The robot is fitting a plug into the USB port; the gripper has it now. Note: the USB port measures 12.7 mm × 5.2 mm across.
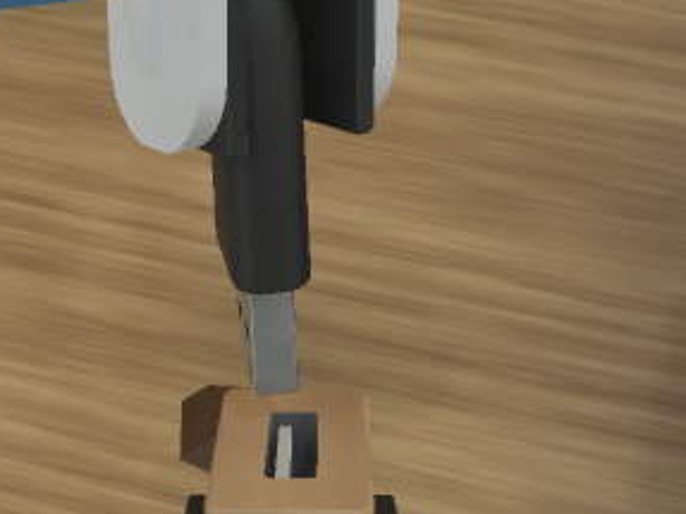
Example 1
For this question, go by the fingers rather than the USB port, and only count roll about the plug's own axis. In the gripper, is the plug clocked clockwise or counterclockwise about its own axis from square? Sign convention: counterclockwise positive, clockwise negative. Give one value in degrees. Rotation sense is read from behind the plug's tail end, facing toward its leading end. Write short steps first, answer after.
Across its leading end, its midline runs from (246, 370) to (288, 364)
Square in the fingers, that would run from (250, 374) to (284, 360)
So it's rolled about 27° clockwise
Final answer: -27
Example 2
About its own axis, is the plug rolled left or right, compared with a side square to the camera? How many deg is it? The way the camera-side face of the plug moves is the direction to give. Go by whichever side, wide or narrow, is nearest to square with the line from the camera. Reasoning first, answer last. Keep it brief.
Across its leading end, its midline runs from (246, 370) to (288, 364)
Square to the camera, that would run from (246, 369) to (288, 366)
So it's rolled about 8° right
Final answer: 8° right
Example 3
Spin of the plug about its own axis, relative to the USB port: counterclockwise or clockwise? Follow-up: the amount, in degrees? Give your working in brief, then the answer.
Across its leading end, its midline runs from (246, 370) to (288, 364)
Matched to the USB port, that would run from (246, 368) to (289, 367)
So it's rolled about 12° counterclockwise
Final answer: 12° counterclockwise
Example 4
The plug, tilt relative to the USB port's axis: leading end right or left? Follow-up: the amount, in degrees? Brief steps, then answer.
Leading end at (267, 367)
30 mm back along its center line: (252, 90)
If it were straight, that would be at (264, 89)
The difference has a component of 12.5 px left
At about 9.92 px/mm, that's 12.5 / 9.92 = 1.3 mm
Its tail end leans asin(1.3 / 30) = 2° that way, so its leading end points right
Final answer: 2° right
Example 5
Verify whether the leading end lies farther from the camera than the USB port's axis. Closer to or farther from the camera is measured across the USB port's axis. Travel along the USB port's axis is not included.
Yes
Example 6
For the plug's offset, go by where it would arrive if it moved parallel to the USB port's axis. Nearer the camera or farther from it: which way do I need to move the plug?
Nearer the camera.
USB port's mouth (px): (292, 443)
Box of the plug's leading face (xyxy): [238, 340, 299, 398]
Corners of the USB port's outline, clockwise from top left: (270, 411), (318, 412), (317, 478), (263, 477)
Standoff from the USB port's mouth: 6.8 mm
